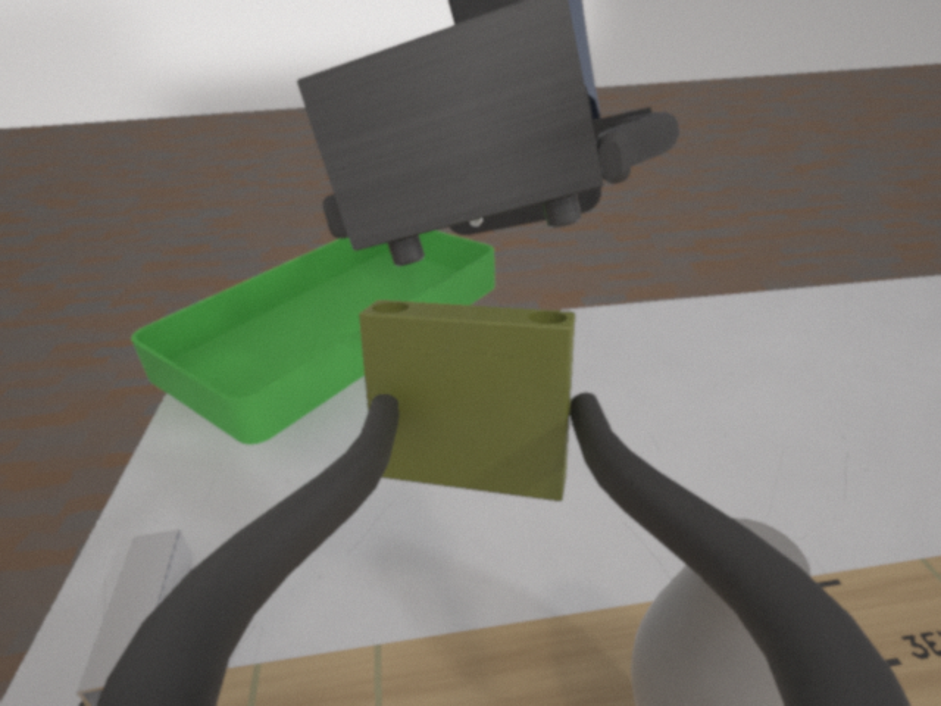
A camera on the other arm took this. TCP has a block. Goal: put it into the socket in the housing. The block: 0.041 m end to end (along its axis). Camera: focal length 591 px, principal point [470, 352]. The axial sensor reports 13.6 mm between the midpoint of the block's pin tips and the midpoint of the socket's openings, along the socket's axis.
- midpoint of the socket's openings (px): [466, 312]
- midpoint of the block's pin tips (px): [485, 243]
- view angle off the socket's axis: 72°
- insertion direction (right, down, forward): [0.01, 0.93, 0.37]
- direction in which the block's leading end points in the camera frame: [0.26, 0.91, 0.31]
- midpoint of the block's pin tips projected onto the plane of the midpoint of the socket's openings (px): [485, 304]
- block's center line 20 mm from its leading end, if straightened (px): [484, 145]

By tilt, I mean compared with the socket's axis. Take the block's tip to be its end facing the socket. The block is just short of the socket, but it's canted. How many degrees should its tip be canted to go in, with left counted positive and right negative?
+15°

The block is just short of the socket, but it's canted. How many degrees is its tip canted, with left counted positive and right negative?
-15°

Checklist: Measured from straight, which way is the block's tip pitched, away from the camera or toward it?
The tip is pitched 3° toward the camera.

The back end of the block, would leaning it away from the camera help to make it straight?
No

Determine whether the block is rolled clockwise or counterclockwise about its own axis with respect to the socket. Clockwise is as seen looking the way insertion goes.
counterclockwise

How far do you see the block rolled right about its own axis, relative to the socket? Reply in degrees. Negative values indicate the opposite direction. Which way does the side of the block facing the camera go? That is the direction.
4

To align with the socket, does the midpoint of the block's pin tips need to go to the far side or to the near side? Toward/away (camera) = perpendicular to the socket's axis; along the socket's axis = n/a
near side

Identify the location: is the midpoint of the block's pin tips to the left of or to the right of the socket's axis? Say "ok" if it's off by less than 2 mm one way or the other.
right

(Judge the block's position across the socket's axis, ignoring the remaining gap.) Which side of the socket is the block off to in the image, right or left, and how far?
Right, 4.1 mm
